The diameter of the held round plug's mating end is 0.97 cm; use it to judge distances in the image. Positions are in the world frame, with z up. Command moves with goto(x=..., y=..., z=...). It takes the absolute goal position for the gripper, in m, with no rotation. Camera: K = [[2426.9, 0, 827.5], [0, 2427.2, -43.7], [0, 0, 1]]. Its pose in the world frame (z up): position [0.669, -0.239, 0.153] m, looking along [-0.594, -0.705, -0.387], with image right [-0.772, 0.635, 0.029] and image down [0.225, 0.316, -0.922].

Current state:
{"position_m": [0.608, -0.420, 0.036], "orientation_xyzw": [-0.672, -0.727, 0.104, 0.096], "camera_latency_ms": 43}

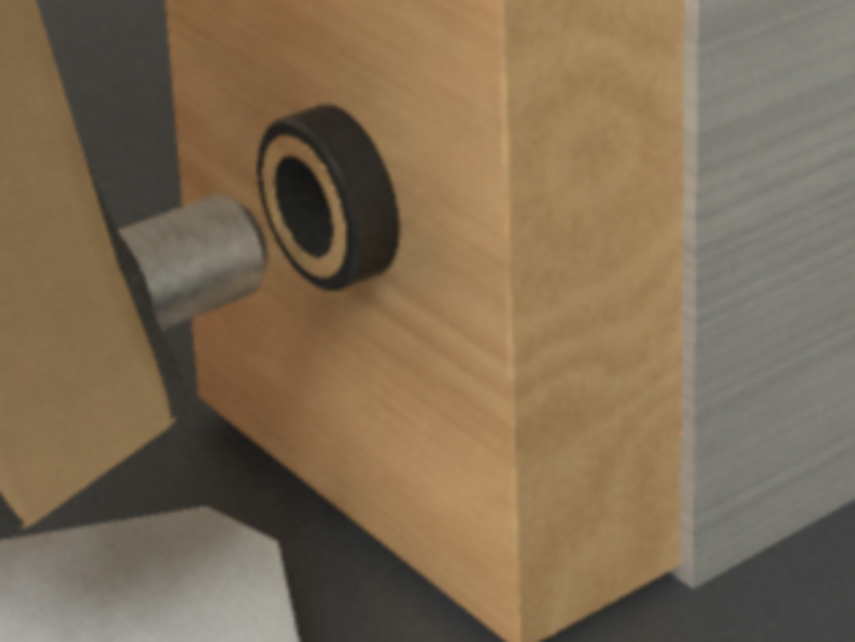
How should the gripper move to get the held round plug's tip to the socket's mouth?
goto(x=0.601, y=-0.423, z=0.036)
